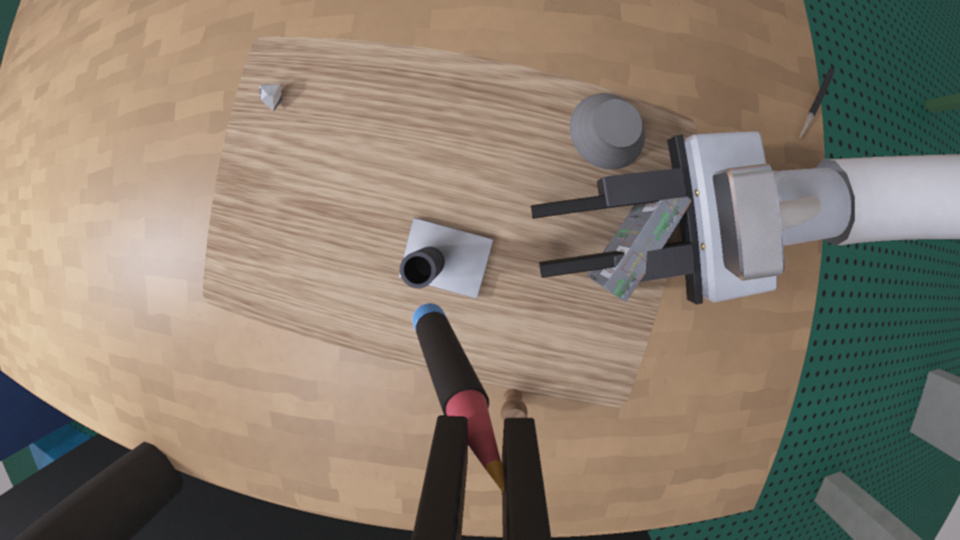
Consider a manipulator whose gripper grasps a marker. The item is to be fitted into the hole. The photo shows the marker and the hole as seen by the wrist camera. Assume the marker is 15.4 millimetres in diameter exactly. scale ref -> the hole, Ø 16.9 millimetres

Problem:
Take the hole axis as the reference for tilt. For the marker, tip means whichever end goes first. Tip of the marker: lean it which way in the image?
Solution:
Right

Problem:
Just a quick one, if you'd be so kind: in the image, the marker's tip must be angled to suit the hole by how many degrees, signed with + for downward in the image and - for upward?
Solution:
+11°

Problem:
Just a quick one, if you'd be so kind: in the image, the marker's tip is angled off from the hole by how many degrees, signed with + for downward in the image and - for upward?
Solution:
-11°

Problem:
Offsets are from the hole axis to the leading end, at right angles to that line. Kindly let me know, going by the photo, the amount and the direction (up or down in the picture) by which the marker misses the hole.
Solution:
Down, 16 mm

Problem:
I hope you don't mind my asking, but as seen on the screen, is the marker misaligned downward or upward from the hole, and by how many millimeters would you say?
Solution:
Downward, 16 mm

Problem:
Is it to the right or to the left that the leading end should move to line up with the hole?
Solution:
left

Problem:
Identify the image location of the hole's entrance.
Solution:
(417, 270)

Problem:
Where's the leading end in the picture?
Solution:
(428, 317)

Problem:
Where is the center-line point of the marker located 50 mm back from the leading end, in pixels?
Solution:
(453, 376)

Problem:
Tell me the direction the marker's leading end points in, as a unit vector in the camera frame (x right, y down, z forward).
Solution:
[-0.29, -0.31, 0.90]

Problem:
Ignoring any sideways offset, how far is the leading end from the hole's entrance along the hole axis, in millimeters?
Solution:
Can't tell exactly from nearly end-on: roughly 47 to 71 mm. A side view would help.

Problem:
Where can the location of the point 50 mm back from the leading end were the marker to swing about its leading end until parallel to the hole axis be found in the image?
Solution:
(406, 352)

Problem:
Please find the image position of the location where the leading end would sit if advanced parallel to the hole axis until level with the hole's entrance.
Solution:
(441, 296)
